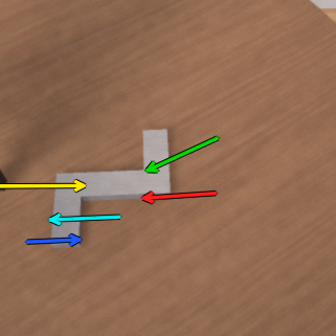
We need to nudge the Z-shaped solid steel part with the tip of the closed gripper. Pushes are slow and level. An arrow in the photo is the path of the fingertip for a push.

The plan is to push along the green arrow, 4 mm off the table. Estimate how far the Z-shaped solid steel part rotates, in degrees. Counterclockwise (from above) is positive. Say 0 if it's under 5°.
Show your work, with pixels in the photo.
The push goes from [217, 138] to [147, 170].
In the photo, it goes mostly left.
The center of mass is at [113, 185].
The push's line passes through the center of mass.
Pushing left, through the center of mass, slides it with almost no turn.
Answer: 0
